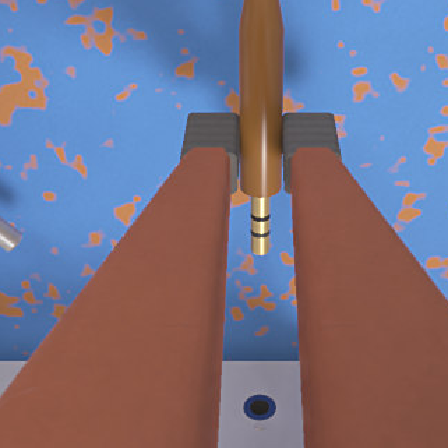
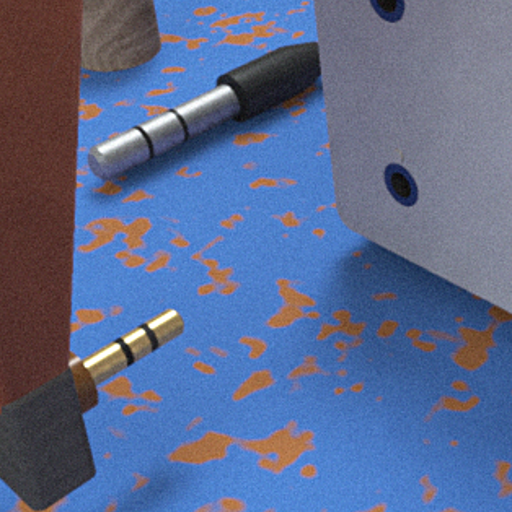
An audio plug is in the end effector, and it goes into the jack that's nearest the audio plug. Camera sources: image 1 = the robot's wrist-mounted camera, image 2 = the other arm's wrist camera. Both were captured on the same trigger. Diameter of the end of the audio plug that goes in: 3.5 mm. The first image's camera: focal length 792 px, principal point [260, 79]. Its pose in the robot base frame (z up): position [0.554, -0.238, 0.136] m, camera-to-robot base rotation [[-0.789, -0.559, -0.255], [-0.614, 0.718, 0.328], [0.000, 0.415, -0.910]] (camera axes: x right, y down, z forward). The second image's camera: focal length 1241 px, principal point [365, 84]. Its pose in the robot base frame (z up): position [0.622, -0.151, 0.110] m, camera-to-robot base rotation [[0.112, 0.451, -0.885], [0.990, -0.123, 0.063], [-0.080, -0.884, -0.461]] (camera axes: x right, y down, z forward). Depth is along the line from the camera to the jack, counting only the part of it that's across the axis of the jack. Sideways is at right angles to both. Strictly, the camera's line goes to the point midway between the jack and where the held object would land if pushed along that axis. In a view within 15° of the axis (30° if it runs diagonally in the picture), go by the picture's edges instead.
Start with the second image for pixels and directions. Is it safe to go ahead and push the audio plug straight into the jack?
Yes. It's lined up and straight, so guide it straight in.
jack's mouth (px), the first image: [259, 407]
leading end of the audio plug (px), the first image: [260, 251]
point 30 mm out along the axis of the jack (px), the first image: [259, 289]
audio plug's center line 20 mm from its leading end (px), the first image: [260, 156]
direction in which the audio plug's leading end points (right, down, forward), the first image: [0.00, 0.91, 0.41]
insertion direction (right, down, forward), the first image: [0.00, 0.91, 0.42]
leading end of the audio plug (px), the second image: [178, 319]
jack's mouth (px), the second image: [401, 184]
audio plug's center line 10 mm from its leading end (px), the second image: [109, 360]
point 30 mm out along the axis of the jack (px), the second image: [235, 285]
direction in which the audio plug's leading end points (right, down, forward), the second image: [0.72, -0.37, 0.59]
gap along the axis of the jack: 38.8 mm
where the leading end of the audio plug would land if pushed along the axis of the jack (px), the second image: [400, 185]
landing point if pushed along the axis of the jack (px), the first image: [260, 407]
